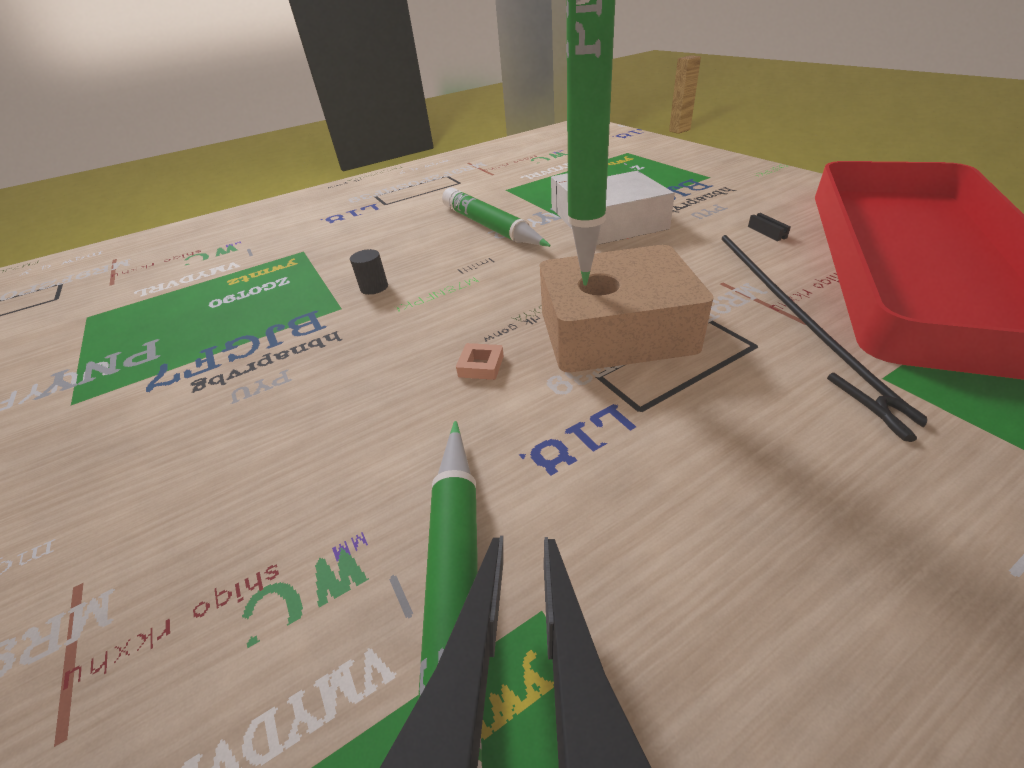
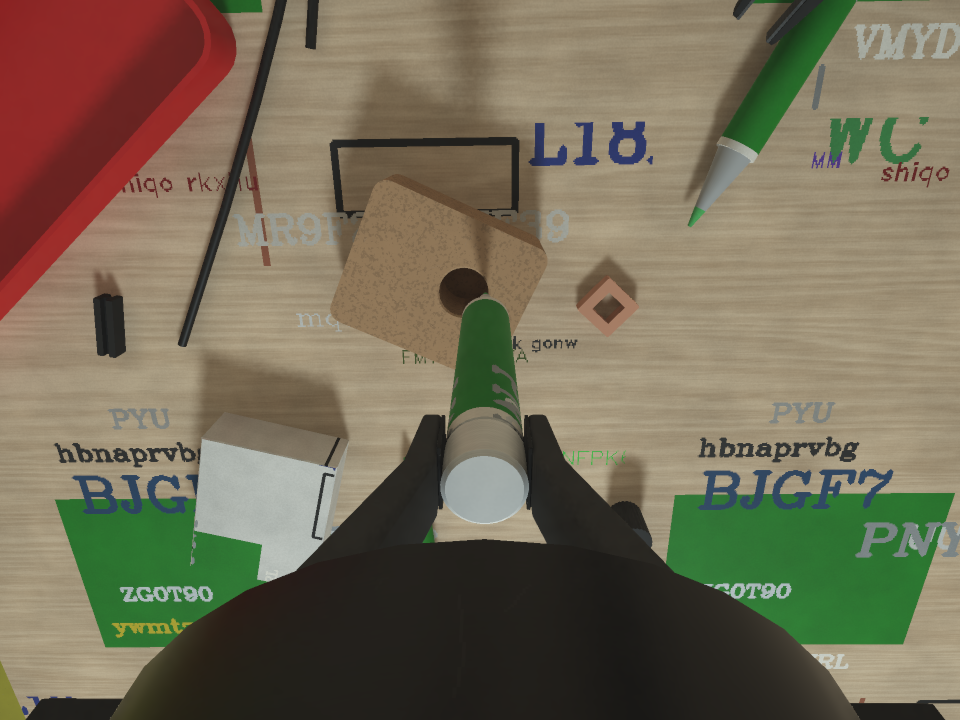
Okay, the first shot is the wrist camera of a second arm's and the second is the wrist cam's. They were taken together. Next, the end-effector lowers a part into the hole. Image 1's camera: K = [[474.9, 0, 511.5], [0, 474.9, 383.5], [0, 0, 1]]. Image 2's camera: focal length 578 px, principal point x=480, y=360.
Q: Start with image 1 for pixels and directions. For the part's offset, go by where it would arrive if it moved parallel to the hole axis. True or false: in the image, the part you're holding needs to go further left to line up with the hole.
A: False

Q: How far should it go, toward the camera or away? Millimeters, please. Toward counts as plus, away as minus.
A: -6.0 mm
